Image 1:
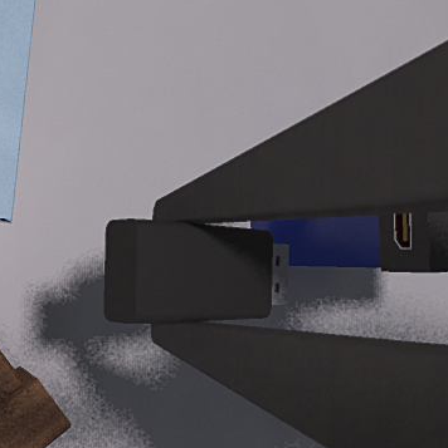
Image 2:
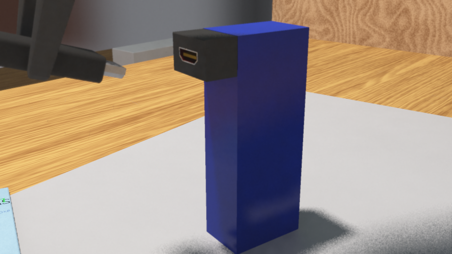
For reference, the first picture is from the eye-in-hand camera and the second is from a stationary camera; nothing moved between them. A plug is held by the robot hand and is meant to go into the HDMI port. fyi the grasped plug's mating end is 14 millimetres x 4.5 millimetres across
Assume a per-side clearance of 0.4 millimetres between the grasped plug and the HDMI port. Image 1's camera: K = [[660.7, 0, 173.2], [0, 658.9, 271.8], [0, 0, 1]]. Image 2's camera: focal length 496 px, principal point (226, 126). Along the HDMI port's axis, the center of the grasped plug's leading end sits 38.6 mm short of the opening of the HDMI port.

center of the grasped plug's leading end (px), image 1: (281, 274)
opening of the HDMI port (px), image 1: (402, 219)
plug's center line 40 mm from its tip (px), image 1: (151, 271)
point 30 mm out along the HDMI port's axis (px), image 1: (307, 222)
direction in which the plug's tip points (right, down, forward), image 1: [0.74, 0.02, 0.67]
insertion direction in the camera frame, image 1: [0.91, -0.06, 0.41]
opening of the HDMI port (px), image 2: (188, 56)
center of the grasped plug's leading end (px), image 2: (119, 70)
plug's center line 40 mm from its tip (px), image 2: (9, 49)
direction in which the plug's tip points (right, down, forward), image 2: [0.82, 0.11, 0.56]
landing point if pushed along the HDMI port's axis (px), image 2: (202, 58)
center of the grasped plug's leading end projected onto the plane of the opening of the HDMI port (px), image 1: (406, 265)
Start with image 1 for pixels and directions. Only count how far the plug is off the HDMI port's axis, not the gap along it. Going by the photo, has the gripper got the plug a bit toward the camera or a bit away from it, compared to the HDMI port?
A bit toward the camera, 0.8 mm.
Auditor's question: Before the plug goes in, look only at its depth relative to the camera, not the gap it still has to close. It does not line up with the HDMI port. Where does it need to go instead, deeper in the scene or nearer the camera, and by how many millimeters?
Deeper in the scene, 0.8 mm
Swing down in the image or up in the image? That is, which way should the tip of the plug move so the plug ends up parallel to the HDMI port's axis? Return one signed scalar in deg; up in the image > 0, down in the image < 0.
4.2
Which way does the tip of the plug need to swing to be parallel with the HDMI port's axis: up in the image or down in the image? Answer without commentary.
up
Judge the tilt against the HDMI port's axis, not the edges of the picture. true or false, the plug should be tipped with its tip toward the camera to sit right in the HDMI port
true
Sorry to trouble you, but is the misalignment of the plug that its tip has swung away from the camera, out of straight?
Yes
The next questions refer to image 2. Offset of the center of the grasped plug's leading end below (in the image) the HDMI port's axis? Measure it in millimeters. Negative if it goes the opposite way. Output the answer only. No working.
1.9
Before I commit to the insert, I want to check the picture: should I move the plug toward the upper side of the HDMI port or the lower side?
Move it toward the upper side in the picture.
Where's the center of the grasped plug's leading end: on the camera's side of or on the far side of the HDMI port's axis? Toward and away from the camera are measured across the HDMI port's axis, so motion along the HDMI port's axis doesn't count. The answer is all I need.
camera's side
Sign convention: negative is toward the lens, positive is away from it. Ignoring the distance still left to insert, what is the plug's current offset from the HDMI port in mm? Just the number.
-11.9
